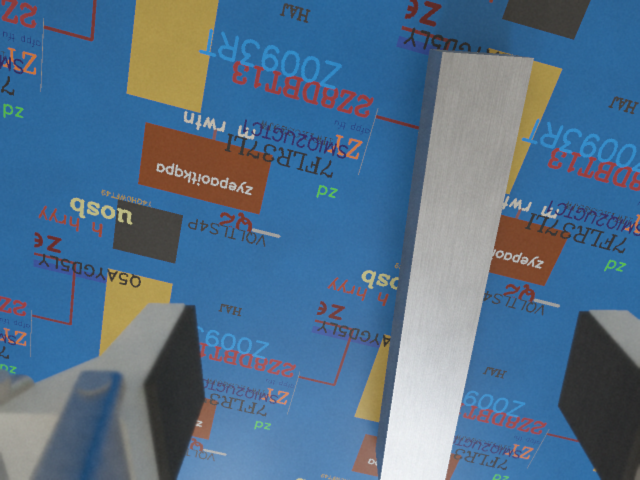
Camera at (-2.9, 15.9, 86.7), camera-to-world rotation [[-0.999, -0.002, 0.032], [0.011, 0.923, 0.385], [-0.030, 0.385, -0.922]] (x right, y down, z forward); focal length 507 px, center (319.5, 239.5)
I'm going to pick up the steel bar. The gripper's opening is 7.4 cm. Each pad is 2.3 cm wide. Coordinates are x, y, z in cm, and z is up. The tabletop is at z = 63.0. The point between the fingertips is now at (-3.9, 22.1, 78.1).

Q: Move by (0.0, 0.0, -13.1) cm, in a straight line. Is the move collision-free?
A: No.

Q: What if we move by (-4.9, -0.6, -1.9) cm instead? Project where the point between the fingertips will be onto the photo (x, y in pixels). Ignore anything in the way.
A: (589, 287)

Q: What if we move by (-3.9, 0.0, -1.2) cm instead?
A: (552, 325)

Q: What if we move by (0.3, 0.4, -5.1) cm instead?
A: (357, 264)

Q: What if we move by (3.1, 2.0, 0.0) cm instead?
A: (236, 430)
